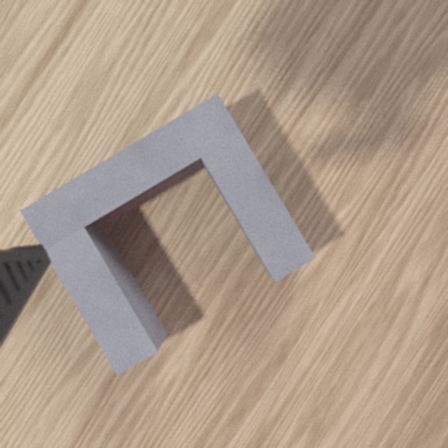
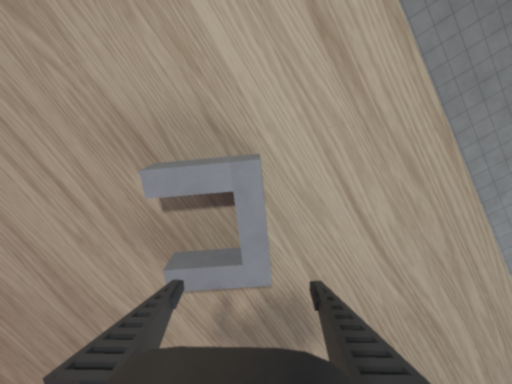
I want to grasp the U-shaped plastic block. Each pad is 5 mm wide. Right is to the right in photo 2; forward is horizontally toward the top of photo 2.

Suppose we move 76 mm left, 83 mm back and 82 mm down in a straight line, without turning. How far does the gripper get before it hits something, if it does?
All the way
